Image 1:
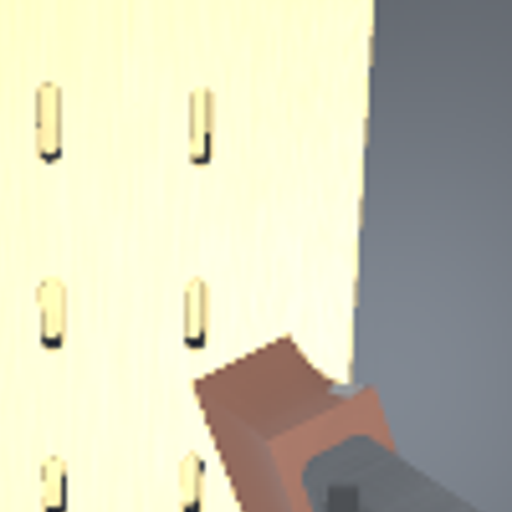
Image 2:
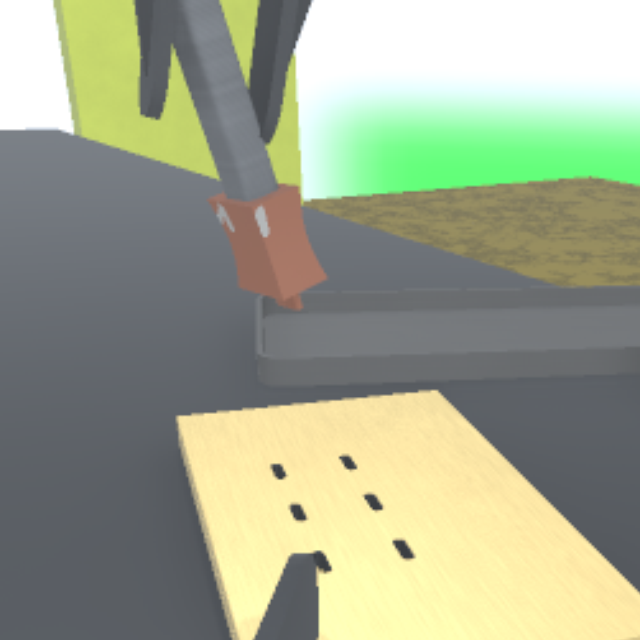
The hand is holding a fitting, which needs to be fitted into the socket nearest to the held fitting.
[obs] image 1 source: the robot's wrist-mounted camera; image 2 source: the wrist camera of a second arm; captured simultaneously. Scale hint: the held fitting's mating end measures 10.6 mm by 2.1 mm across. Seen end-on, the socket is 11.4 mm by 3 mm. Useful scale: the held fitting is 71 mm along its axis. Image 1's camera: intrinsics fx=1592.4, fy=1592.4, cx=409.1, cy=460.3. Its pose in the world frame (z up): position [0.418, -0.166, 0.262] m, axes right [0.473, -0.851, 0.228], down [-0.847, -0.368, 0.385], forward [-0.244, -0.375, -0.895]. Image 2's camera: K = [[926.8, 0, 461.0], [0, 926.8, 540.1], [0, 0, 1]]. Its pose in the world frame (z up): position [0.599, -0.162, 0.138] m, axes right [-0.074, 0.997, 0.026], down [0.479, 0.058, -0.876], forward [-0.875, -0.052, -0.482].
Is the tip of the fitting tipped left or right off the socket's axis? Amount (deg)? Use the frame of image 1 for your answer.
15° left
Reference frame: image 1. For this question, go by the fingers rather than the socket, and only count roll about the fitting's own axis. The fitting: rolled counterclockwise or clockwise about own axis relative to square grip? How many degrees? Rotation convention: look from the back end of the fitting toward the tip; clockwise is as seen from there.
18° counterclockwise
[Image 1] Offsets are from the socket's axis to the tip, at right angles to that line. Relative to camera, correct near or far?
Far
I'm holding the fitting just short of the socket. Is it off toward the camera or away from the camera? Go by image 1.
It's off toward the camera.
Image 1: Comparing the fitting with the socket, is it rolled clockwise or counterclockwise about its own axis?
counterclockwise
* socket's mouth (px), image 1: (196, 315)
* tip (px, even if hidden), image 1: (247, 416)
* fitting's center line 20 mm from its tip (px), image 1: (315, 467)
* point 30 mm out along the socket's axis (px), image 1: (218, 377)
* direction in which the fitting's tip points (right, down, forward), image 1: [-0.48, -0.32, 0.82]
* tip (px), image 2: (290, 306)
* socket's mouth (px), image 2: (298, 512)
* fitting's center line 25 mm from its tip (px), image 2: (258, 209)
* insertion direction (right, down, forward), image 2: [-0.03, 0.88, 0.48]
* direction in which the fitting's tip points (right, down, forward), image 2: [0.20, 0.78, 0.59]
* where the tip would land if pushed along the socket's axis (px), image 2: (304, 521)
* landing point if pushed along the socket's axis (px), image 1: (194, 277)
